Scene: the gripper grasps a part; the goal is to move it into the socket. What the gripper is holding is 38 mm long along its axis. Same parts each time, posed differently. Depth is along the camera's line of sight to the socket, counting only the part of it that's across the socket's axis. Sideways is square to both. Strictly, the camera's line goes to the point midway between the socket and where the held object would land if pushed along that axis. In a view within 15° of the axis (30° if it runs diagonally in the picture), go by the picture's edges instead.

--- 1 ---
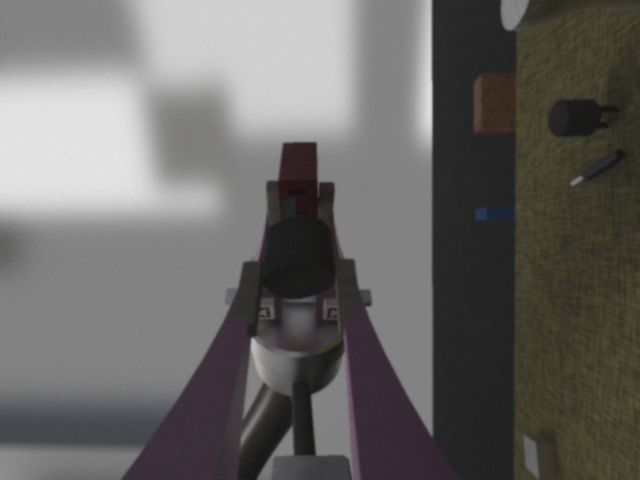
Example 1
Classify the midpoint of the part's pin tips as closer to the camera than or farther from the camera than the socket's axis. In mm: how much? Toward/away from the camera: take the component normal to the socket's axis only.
closer, 2.6 mm

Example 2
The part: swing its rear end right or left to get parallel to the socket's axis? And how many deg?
left, 3°

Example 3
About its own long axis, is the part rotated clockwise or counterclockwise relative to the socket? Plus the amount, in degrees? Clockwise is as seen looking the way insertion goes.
counterclockwise, 27°

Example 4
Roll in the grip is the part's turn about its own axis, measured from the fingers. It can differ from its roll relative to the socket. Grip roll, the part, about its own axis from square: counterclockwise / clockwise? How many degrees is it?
counterclockwise, 27°
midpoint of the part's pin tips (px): (298, 207)
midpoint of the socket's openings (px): (299, 204)
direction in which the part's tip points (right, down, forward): [-0.05, -0.78, 0.62]

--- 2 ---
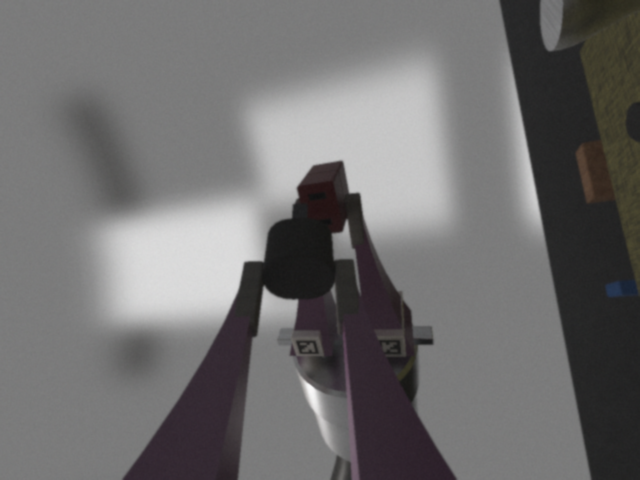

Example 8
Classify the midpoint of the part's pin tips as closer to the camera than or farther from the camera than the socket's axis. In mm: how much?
farther, 3.7 mm

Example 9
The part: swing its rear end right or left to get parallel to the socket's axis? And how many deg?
left, 16°

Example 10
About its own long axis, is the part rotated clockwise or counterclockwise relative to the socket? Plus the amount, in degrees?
clockwise, 13°

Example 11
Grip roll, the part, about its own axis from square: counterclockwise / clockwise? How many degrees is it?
0°
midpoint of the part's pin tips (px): (301, 216)
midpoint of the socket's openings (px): (320, 209)
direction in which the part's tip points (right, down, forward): [-0.02, -0.66, 0.75]

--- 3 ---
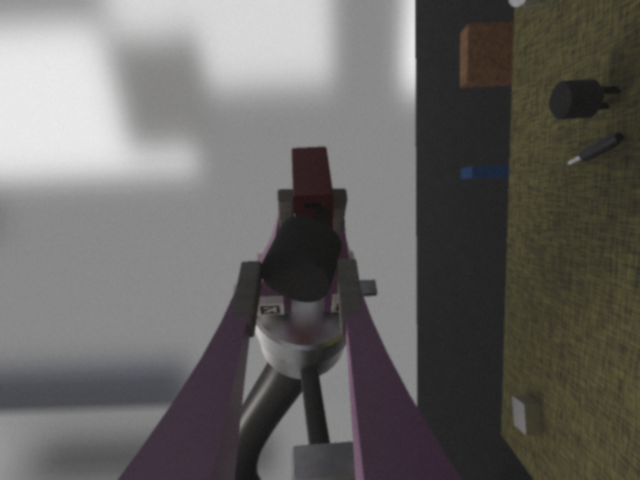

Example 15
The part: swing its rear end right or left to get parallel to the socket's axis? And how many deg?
right, 16°

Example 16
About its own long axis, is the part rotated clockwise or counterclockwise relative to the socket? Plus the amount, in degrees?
clockwise, 24°

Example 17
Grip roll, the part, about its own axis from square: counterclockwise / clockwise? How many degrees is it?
clockwise, 25°
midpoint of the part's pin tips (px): (318, 218)
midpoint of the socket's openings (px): (313, 216)
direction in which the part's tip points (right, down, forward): [0.22, -0.62, 0.75]

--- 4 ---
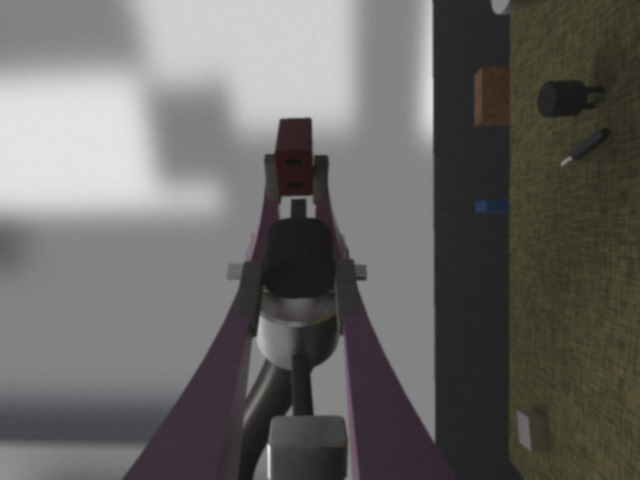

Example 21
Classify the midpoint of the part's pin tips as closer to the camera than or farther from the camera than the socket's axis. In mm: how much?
farther, 3.1 mm

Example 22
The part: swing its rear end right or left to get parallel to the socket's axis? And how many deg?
left, 1°

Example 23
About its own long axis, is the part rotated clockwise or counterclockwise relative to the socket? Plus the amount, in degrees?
0°

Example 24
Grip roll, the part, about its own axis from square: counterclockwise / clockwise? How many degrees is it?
0°
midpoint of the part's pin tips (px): (299, 210)
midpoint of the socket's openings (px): (294, 174)
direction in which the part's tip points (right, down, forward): [-0.03, -0.74, 0.67]

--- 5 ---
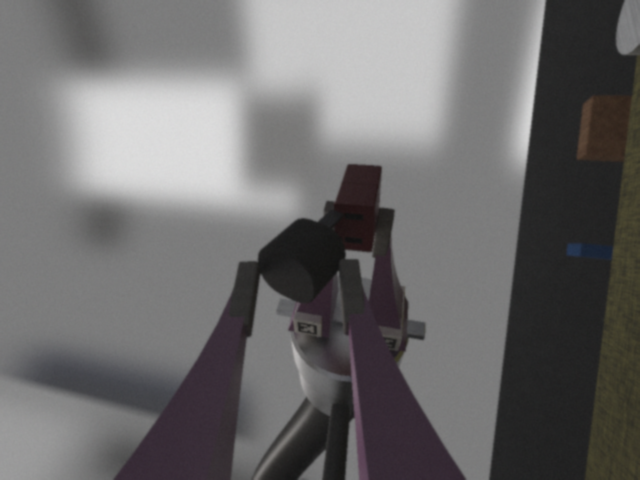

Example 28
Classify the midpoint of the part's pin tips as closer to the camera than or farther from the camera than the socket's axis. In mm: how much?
closer, 0.9 mm

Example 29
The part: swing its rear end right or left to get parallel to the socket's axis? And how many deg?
right, 20°

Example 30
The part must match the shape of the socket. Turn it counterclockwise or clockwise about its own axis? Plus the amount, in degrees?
counterclockwise, 2°

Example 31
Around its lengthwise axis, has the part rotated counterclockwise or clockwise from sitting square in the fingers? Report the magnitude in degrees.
clockwise, 1°
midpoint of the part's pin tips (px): (337, 224)
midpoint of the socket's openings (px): (353, 228)
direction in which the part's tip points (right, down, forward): [0.54, -0.53, 0.65]
